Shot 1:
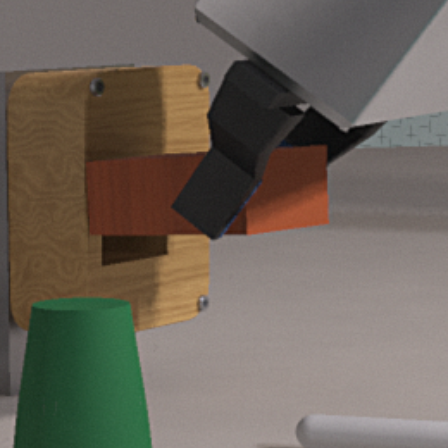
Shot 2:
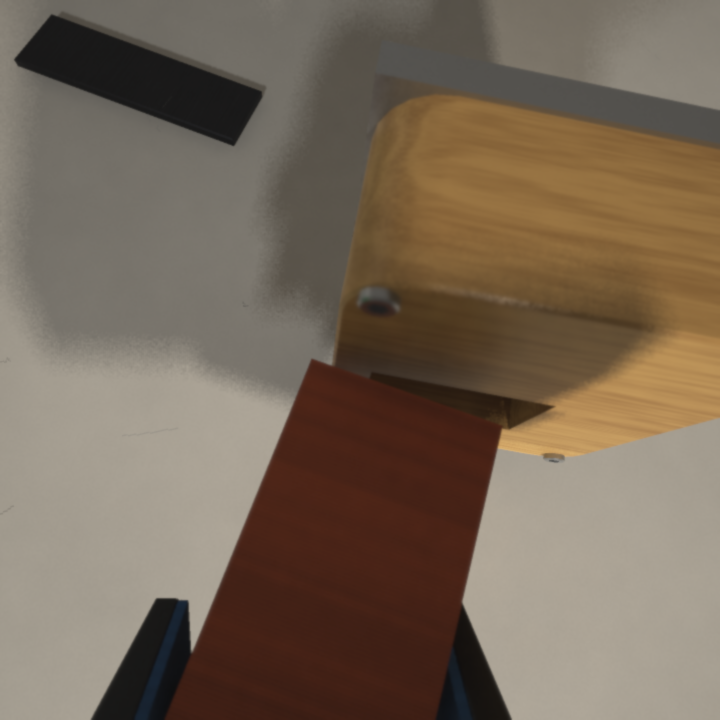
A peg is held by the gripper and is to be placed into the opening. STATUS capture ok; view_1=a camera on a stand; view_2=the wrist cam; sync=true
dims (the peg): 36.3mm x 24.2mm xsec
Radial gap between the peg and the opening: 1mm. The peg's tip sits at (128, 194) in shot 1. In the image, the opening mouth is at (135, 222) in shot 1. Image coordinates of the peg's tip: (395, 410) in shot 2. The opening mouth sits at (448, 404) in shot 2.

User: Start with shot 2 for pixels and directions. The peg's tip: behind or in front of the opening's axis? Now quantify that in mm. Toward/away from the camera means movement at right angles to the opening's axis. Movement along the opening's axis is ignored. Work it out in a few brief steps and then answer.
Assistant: Shot 2: leading end at (395, 410), opening at (448, 404)
Shot 1: leading end at (128, 194), opening at (135, 222)
Let g be the gap along the axis, d the offset away from shot 2's camera, and s the offset to the right in shot 2
s ≈ -10.9 mm
In shot 2 it looks 2.5 mm out along the axis: 0.96 g + 0.27 d + 0.01 s = 2.5
In shot 1 it looks -9.4 mm across the axis (down is positive): 0.96 d - 0.29 s = -9.4
Solving: g = 6.4 mm, d = -13.1 mm
Answer: 13.1 mm in front

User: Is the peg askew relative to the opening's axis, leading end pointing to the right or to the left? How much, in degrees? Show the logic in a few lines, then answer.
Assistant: Leading end at (395, 410)
50 mm back along its center line: (307, 686)
If it were straight, that would be at (354, 694)
The difference has a component of 45.7 px to the left
At about 5.98 px/mm, that's 45.7 / 5.98 = 7.6 mm
Its back end leans asin(7.6 / 50) = 9° that way, so its leading end points to the right
Answer: 9 deg right

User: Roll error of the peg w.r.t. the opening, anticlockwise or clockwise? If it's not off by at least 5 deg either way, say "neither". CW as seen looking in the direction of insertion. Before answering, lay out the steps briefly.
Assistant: Across its leading end, its midline runs from (310, 380) to (481, 440)
Matched to the opening, that would run from (310, 380) to (480, 440)
So it's rolled about 0°
Answer: neither

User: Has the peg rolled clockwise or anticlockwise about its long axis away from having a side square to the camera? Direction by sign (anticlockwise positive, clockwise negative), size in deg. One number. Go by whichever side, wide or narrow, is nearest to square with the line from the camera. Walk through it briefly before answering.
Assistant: Across its leading end, its midline runs from (310, 380) to (481, 440)
Square to the camera, that would run from (311, 382) to (483, 438)
So it's rolled about 4° clockwise
Answer: -4

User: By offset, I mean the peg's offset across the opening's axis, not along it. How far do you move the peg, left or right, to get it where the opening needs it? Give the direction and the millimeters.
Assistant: 10.9 mm right

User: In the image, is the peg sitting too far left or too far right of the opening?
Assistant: Left

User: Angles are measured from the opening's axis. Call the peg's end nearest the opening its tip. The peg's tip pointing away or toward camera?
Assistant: away

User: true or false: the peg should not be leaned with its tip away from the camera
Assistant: true

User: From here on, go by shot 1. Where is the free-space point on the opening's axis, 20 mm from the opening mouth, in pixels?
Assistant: (186, 224)

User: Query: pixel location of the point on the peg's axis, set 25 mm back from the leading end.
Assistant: (185, 192)

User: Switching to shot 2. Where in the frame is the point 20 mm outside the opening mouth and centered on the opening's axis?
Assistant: (438, 493)

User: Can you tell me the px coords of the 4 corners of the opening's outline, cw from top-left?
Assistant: (371, 371), (556, 406), (508, 429), (359, 402)

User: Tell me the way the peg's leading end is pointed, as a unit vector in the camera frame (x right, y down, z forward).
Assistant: [0.32, -0.87, 0.37]

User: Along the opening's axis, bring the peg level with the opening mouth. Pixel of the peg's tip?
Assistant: (399, 380)

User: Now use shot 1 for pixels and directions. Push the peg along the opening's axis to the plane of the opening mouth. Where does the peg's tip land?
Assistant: (112, 193)
